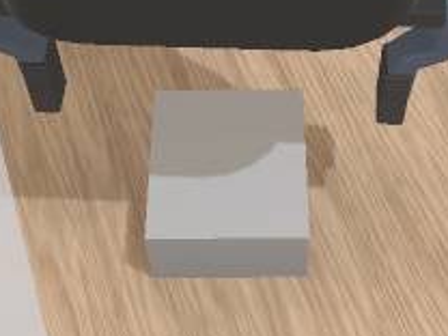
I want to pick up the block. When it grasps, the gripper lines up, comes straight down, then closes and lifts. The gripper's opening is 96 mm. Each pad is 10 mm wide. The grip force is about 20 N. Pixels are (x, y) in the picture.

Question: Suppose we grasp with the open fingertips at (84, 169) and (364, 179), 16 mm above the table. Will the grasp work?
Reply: Yes
